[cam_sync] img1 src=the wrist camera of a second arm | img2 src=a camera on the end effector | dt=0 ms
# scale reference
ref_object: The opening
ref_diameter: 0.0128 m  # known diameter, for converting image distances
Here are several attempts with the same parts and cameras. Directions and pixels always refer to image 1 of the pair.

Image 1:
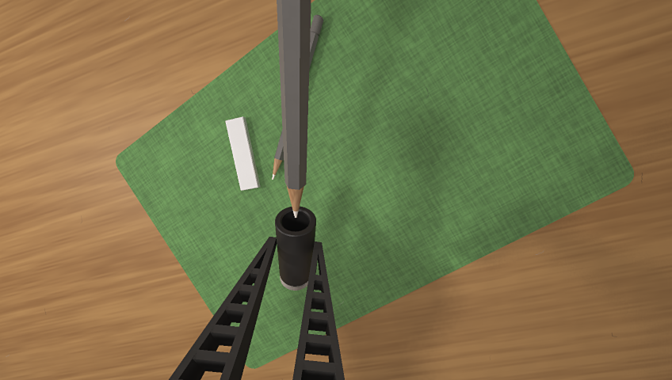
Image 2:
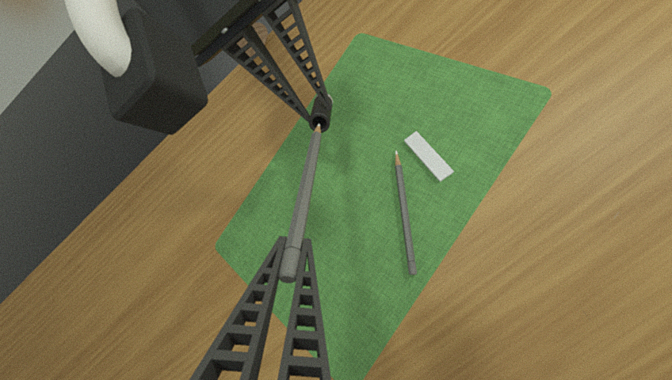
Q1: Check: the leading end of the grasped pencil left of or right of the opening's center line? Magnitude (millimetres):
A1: 0 mm
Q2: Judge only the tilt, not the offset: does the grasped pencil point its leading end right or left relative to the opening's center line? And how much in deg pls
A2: 0.0°

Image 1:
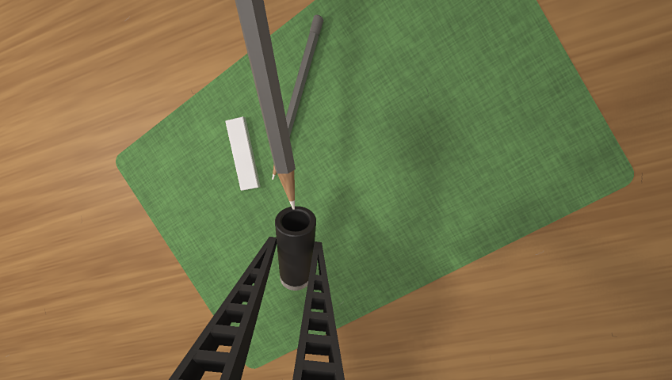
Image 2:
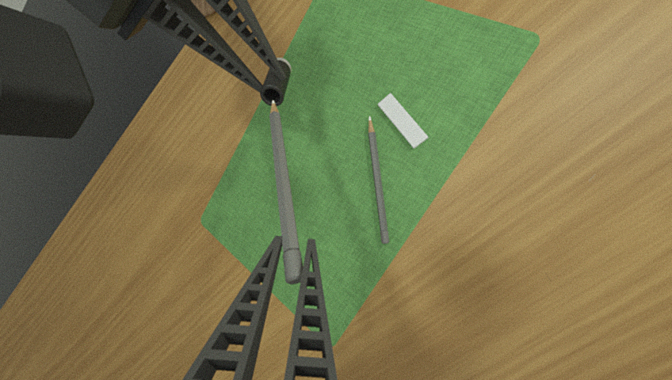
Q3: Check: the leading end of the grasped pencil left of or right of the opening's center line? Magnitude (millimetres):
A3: left, 1 mm
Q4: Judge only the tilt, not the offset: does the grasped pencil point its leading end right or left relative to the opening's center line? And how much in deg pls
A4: right, 9.1°

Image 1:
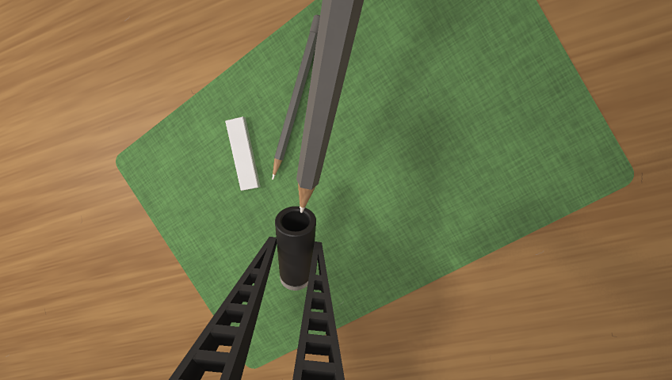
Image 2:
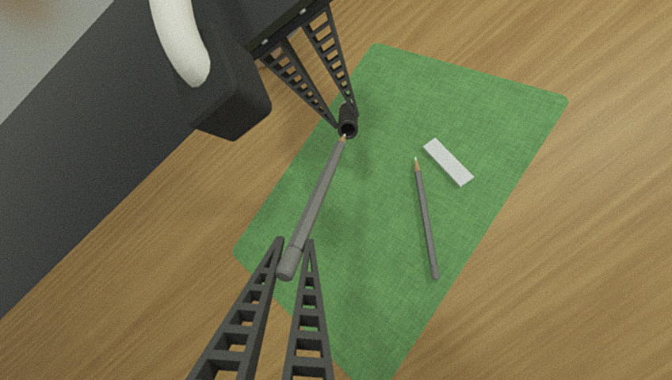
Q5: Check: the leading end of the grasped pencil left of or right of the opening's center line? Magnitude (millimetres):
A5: right, 2 mm
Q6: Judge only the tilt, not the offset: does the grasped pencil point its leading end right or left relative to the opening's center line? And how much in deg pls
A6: left, 6.0°

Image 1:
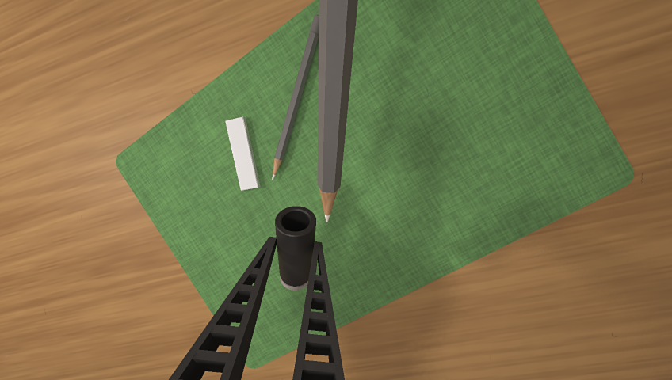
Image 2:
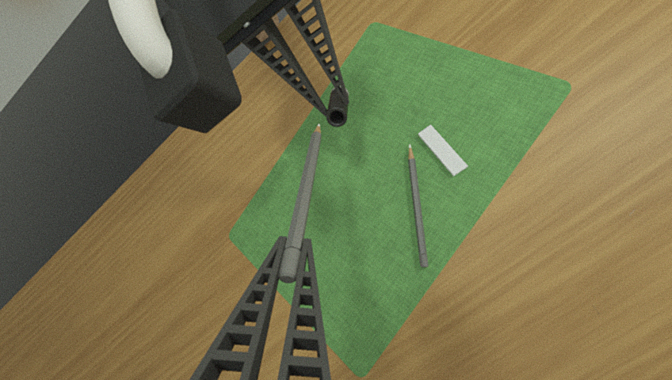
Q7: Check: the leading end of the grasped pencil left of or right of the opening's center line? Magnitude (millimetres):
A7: right, 14 mm
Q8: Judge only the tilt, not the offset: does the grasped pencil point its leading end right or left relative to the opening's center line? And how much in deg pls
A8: right, 2.4°
